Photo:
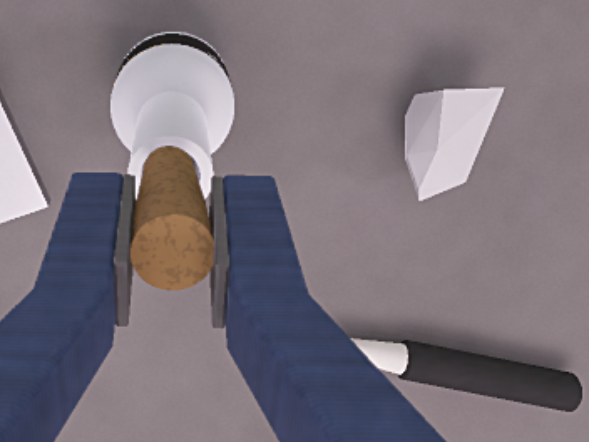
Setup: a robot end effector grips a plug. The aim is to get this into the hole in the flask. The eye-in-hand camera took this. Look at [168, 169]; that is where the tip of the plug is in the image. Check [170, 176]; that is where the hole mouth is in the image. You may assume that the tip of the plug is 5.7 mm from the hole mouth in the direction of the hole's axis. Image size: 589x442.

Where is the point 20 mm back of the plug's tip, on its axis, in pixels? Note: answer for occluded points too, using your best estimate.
[170, 208]
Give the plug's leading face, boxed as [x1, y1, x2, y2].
[143, 145, 193, 192]
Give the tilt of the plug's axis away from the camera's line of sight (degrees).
22
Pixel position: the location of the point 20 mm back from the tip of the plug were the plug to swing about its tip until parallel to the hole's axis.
[167, 207]
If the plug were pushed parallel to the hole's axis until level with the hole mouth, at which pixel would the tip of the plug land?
[169, 160]
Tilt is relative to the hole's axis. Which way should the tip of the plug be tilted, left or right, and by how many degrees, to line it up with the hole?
Right, 2 degrees
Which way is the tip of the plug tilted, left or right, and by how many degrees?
Left, 2 degrees
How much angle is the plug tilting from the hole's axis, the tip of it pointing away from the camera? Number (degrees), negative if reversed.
-1
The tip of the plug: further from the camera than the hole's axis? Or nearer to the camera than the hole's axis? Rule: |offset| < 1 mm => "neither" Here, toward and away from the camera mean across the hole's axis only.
Nearer
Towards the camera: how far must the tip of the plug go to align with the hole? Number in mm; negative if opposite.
-4
